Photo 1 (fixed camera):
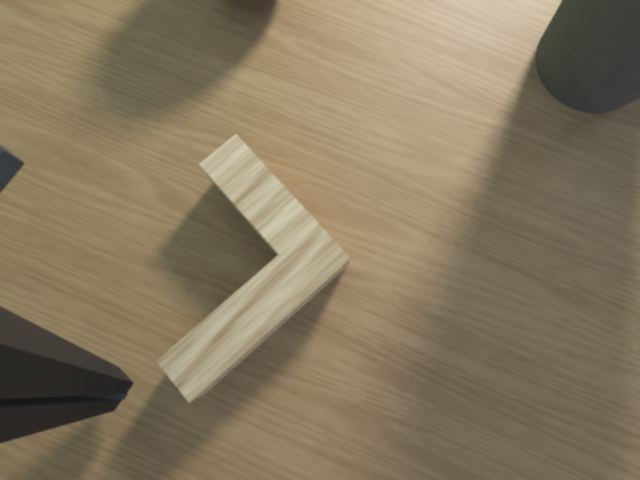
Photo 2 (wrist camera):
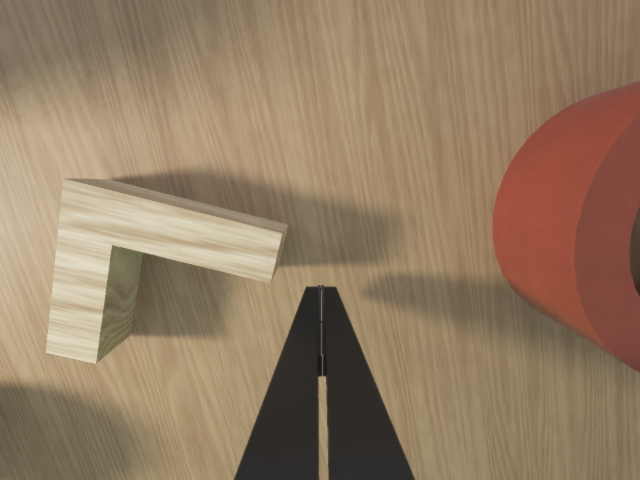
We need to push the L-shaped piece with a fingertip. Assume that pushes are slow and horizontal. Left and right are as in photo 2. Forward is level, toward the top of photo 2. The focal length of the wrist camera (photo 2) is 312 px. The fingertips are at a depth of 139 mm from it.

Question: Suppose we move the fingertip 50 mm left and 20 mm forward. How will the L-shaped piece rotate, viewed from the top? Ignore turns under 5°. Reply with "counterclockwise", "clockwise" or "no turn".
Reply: counterclockwise

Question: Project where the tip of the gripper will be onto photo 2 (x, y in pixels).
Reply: (206, 251)

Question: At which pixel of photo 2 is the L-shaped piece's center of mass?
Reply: (150, 252)

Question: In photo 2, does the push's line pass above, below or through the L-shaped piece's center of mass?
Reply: Above it
